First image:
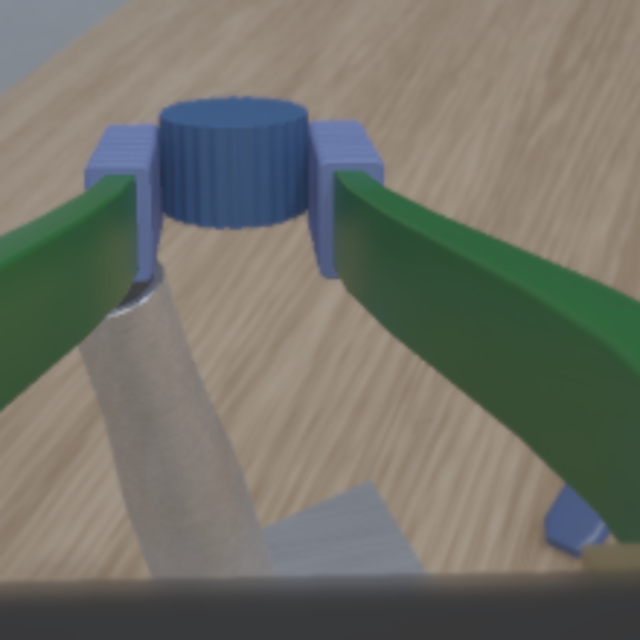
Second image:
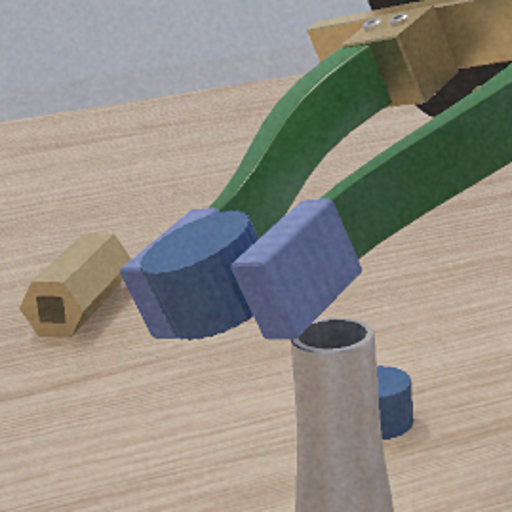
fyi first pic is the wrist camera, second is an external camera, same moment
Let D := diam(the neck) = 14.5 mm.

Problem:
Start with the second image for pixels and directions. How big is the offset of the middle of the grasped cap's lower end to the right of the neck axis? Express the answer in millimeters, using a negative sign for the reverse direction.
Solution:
-18.1
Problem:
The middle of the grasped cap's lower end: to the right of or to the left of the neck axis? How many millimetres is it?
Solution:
Left, 18.1 mm
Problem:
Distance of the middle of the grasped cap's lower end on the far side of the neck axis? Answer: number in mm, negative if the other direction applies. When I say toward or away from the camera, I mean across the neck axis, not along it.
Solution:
7.1
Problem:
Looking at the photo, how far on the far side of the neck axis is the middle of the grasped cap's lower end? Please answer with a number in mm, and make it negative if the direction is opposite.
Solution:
7.1
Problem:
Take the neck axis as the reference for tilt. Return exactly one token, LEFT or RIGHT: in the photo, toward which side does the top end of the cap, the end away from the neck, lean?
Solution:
LEFT
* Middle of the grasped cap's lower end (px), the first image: (235, 205)
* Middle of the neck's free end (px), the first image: (112, 283)
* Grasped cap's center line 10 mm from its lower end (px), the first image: (233, 135)
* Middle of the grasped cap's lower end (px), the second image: (225, 306)
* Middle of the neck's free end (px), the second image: (332, 334)
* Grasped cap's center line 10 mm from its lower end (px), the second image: (202, 258)
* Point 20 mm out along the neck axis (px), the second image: (324, 224)
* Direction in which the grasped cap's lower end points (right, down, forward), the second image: [0.38, 0.87, 0.31]
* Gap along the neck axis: 3.7 mm
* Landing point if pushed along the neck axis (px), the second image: (227, 326)
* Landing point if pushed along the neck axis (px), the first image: (241, 227)
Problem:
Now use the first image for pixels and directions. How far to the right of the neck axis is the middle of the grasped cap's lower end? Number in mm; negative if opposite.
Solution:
19.2
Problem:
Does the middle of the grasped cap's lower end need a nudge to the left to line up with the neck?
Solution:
Yes
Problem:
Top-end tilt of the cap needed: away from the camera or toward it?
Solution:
The top end needs tilting 10.9° toward the camera.
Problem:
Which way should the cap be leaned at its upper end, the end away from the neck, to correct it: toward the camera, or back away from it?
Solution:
Toward the camera
